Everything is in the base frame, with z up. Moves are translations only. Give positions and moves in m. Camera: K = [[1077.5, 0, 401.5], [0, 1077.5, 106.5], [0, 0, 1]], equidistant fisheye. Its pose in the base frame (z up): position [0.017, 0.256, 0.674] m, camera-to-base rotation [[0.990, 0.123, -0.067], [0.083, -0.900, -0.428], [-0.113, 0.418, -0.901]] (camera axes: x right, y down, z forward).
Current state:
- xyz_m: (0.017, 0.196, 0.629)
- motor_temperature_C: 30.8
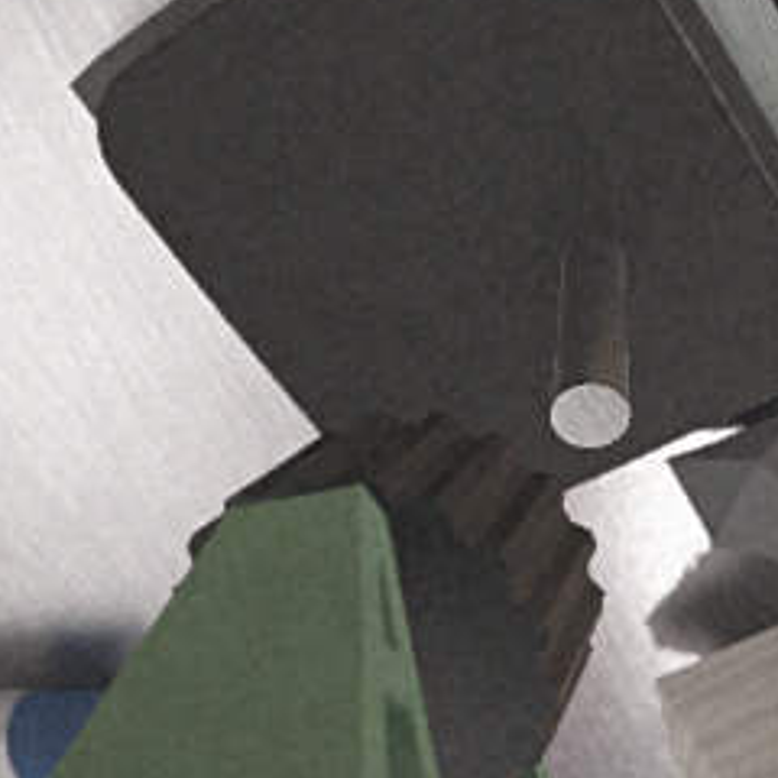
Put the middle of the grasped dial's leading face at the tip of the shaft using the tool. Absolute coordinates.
(0.031, 0.189, 0.601)

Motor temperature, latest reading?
30.8 C
